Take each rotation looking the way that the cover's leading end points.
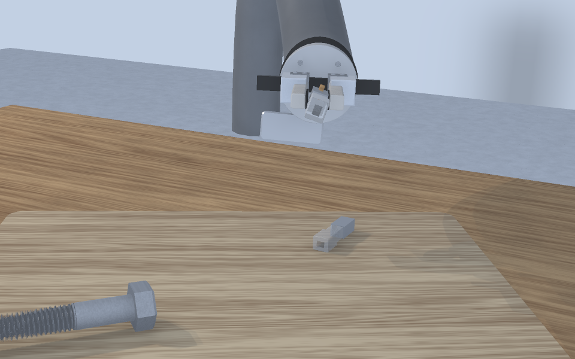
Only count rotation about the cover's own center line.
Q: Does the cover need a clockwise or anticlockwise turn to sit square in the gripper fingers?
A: clockwise
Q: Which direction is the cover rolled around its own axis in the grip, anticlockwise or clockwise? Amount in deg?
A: 18 degrees anticlockwise
